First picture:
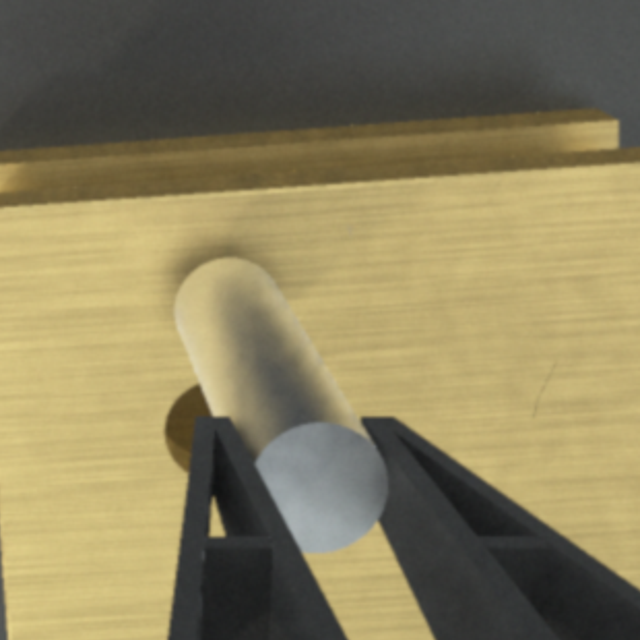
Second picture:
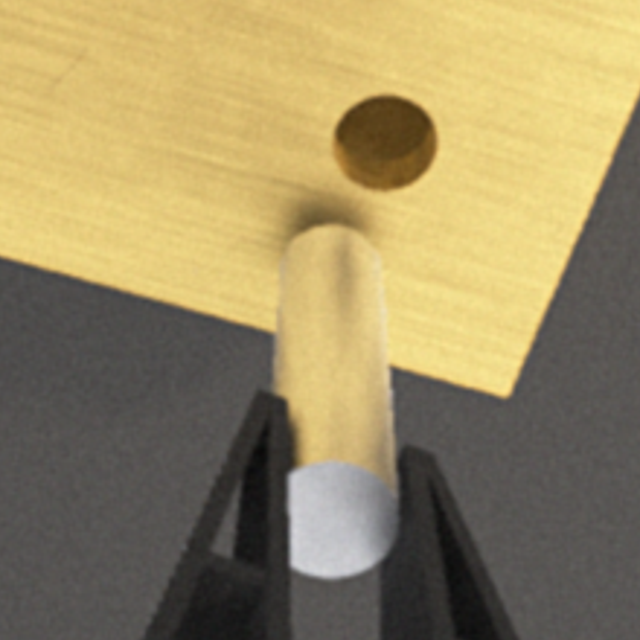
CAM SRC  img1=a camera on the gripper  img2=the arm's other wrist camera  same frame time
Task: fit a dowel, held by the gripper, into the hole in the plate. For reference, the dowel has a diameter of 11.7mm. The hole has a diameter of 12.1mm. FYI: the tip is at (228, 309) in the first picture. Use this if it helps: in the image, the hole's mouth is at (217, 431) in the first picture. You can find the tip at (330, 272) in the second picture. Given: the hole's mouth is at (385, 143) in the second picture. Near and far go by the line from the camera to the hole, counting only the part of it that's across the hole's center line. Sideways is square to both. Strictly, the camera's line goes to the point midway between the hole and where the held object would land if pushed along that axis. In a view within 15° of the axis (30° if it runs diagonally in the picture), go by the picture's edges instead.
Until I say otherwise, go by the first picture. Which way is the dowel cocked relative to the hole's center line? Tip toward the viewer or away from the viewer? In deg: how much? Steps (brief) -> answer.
Tip at (228, 309)
30 mm back along its center line: (280, 413)
If it were straight, that would be at (270, 405)
The difference has a component of 11.6 px away from the viewer
At about 10.28 px/mm, that's 11.6 / 10.28 = 1.1 mm
Its back end leans asin(1.1 / 30) = 2° that way, so its tip points toward the viewer
Answer: 2° toward
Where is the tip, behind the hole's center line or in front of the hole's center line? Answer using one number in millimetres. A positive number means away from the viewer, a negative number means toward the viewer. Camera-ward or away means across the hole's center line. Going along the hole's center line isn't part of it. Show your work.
The first picture: tip at (228, 309), hole at (217, 431)
The second picture: tip at (330, 272), hole at (385, 143)
Let g be the gap along the axis, d the offset away from the first picture's camera, and s the offset to the right in the first picture
s ≈ 5.9 mm
In the first picture it looks -12.0 mm out along the axis: 0.37 g + 0.93 d - 0.03 s = -12.0
In the second picture it looks 13.7 mm out along the axis: 0.42 g - 0.9 d - 0.14 s = 13.7
Solving: g = 4.0 mm, d = -14.3 mm
Answer: -14.3
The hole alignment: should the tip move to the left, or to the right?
left
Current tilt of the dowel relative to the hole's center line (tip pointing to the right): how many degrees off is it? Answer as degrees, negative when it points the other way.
-1
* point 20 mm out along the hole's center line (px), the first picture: (242, 502)
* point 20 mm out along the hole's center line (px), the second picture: (395, 226)
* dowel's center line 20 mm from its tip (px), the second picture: (331, 362)
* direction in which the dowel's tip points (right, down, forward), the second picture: [-0.02, -0.30, 0.95]
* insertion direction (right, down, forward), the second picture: [-0.04, -0.34, 0.94]
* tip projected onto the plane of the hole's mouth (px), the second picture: (329, 255)
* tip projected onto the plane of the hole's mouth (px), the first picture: (223, 298)
